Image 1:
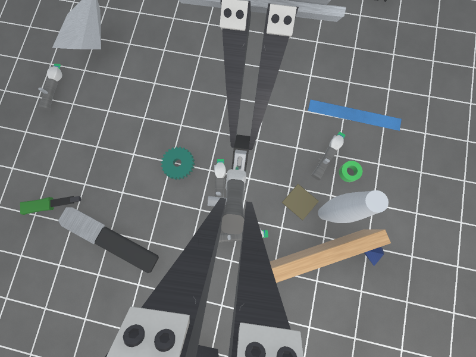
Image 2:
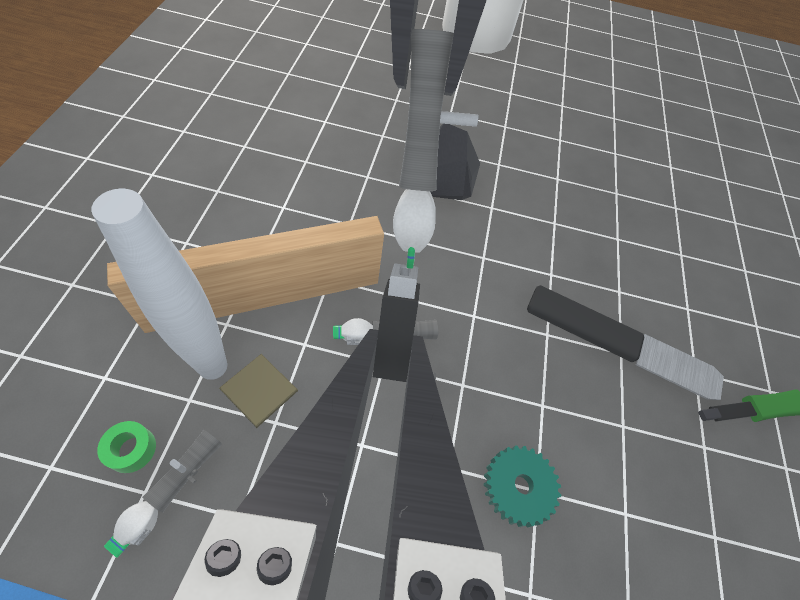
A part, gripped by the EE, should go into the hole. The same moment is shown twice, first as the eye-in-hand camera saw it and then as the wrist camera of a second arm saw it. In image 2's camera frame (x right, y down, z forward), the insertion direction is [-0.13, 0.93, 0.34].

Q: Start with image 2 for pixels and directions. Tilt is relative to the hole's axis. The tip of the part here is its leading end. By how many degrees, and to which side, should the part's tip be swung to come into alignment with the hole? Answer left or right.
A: 2 degrees, left
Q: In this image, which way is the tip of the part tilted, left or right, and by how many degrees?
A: Right, 2 degrees
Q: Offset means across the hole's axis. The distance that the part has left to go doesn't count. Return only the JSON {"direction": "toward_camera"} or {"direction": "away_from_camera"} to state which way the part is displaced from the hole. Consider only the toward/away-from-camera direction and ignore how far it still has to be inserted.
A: {"direction": "away_from_camera"}
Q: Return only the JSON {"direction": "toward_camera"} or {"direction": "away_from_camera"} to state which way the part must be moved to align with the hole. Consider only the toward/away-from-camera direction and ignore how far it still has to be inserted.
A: {"direction": "toward_camera"}
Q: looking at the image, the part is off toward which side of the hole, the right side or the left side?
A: the right side
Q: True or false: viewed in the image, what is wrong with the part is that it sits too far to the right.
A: True
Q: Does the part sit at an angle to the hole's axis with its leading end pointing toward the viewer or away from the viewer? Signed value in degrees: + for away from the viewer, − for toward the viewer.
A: 4
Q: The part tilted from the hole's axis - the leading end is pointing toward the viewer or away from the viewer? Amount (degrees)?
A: 4° away
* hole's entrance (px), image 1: (239, 163)
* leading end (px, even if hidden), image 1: (236, 172)
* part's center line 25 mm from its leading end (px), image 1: (235, 186)
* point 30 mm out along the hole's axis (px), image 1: (236, 182)
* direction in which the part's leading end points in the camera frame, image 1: [0.02, -0.42, 0.91]
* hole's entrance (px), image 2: (405, 271)
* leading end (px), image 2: (410, 264)
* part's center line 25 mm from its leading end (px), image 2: (417, 190)
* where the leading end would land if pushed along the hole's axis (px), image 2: (410, 265)
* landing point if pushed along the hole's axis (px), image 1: (236, 171)
